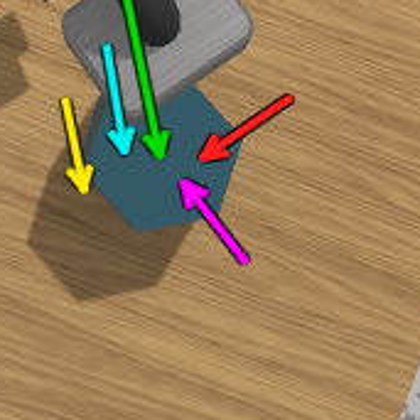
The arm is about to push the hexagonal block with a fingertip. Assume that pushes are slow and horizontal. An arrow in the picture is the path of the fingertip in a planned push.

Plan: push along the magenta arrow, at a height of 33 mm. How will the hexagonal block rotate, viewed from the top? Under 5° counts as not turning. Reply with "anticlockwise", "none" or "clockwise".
none
